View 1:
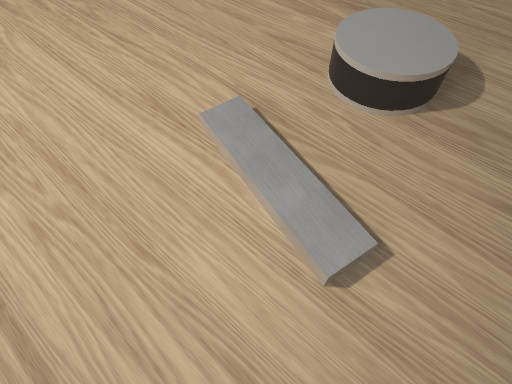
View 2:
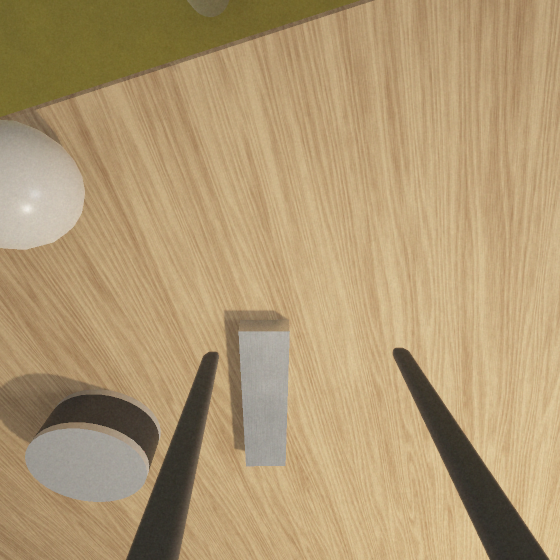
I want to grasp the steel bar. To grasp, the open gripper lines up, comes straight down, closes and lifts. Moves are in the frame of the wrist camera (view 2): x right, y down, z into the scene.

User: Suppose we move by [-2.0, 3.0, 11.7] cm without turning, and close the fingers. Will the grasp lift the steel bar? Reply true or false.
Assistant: false
